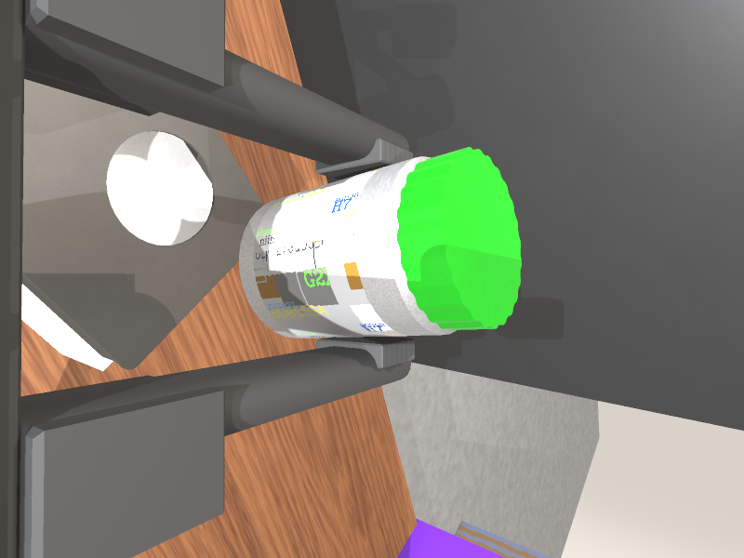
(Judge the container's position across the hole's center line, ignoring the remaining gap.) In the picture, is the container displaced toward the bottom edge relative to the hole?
Yes
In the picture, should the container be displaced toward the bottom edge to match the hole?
No
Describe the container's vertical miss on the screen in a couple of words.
Too far down
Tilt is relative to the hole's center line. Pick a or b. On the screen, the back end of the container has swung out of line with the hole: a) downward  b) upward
b
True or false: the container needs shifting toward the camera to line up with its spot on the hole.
False
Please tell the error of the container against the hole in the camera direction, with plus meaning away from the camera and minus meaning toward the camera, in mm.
-6.5 mm
